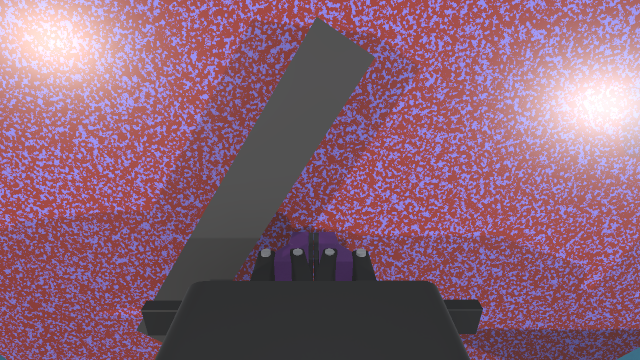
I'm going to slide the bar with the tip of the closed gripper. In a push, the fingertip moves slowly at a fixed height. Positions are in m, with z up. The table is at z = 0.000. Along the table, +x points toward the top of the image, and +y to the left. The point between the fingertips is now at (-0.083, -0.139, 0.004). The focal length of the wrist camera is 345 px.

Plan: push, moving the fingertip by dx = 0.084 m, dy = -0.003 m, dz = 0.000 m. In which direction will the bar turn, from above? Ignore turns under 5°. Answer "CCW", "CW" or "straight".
CCW

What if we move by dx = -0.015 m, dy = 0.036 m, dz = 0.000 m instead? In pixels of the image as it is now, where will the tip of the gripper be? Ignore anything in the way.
(249, 268)
